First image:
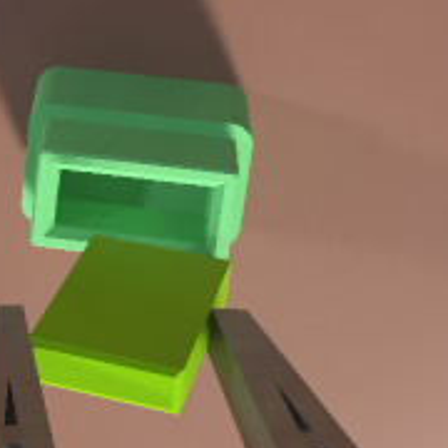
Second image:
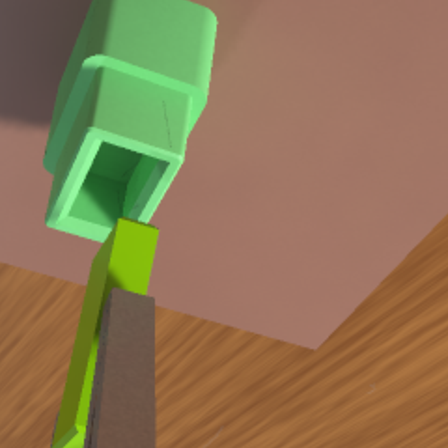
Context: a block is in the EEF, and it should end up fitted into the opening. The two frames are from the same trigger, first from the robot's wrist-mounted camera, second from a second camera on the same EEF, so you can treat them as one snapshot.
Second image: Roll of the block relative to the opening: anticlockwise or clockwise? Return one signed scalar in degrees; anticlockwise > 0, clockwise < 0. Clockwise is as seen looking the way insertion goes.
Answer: 1
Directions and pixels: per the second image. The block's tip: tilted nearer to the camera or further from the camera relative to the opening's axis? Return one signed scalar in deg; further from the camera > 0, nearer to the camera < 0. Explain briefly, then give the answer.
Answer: If it were straight, the block would be seen about 56° from end-on
It's seen about 67° from end-on
Its rear end leans 67 - 56 = 11° further from the camera, so its tip points nearer to the camera
So: -11
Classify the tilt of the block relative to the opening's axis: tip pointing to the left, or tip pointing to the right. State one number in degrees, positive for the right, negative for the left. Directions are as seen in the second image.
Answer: 2
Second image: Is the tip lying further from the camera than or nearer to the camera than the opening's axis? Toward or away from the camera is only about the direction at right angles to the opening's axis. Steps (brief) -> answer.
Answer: The second image: tip at (125, 240), opening at (110, 194)
The first image: tip at (160, 264), opening at (132, 210)
Let g be the gap along the axis, d the offset away from the second image's camera, and s the offset to the right in the second image
s ≈ 3.0 mm
In the second image it looks 5.7 mm out along the axis: 0.81 g + 0.59 d - 0.01 s = 5.7
In the first image it looks 3.8 mm across the axis (right is positive): -0.99 d + 0.14 s = 3.8
Solving: g = 9.6 mm, d = -3.4 mm
So: Nearer
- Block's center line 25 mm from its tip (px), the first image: (110, 360)
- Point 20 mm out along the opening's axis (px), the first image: (127, 283)
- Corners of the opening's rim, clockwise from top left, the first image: (58, 172), (214, 190), (205, 248), (52, 229)
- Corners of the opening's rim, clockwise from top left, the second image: (101, 146), (158, 164), (118, 237), (65, 222)
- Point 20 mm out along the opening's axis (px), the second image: (89, 315)
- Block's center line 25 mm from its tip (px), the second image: (88, 417)
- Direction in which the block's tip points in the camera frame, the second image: [0.16, -0.94, 0.31]
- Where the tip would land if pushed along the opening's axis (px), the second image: (134, 184)
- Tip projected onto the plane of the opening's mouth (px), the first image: (161, 230)
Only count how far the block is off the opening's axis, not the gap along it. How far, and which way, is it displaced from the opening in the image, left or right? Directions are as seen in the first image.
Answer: 3.7 mm right
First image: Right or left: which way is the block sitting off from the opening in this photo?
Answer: right
